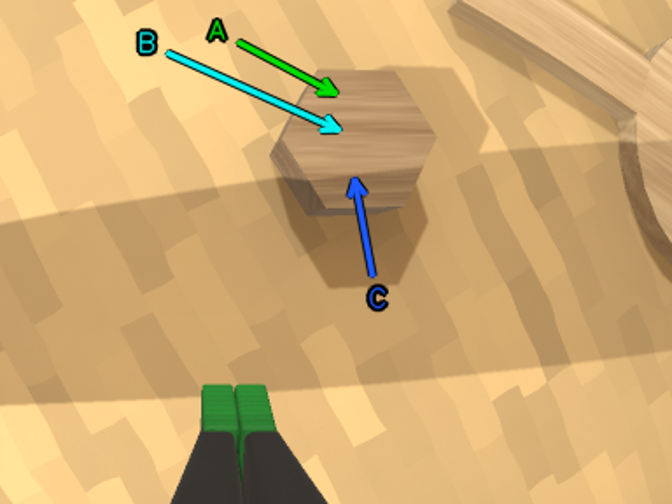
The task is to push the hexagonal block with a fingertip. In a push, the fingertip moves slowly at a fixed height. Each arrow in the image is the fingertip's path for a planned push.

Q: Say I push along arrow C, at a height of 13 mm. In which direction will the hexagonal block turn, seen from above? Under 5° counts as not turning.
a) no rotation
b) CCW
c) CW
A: a
